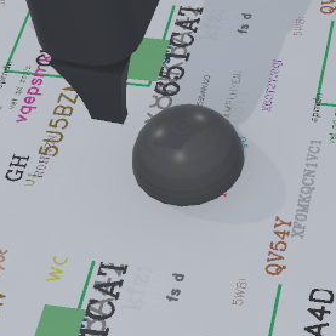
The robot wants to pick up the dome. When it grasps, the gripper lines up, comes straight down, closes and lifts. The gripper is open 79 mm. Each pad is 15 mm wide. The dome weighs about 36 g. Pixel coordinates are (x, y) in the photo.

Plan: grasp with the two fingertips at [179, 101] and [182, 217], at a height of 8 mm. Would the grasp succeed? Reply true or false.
true
